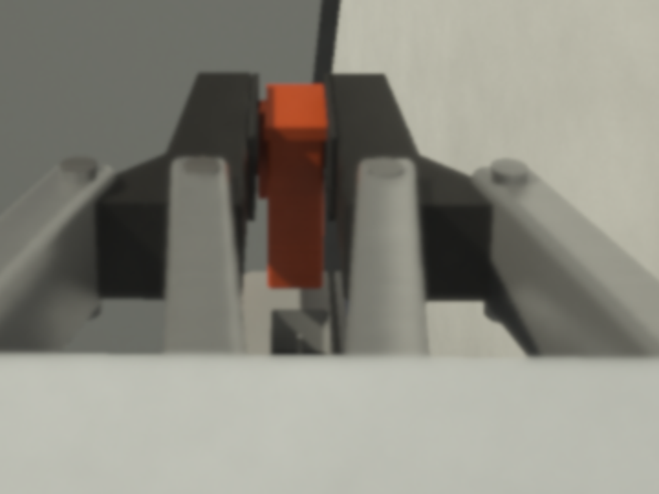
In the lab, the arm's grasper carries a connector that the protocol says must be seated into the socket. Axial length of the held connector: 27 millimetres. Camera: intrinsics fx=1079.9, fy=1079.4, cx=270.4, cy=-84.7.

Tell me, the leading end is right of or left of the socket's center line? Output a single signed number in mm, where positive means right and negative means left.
-0.9
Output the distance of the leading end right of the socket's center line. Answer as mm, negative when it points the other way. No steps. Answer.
-0.9
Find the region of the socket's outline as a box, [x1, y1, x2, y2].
[269, 308, 332, 372]
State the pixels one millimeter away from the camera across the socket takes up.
4.1
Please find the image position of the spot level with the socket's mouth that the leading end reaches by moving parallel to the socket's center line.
(294, 290)
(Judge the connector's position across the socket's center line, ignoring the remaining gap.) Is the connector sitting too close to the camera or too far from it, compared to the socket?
Too far
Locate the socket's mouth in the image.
(300, 339)
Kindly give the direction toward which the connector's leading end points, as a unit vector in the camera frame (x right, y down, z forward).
[0.00, 0.97, 0.23]
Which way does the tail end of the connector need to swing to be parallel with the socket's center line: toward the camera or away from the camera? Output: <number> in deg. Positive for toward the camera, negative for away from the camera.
0
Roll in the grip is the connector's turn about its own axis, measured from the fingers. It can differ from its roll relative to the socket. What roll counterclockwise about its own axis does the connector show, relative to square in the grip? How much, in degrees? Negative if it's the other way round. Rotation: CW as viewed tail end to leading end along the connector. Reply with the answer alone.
0
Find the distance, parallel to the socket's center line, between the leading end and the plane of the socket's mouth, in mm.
4.8 mm
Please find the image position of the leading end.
(294, 263)
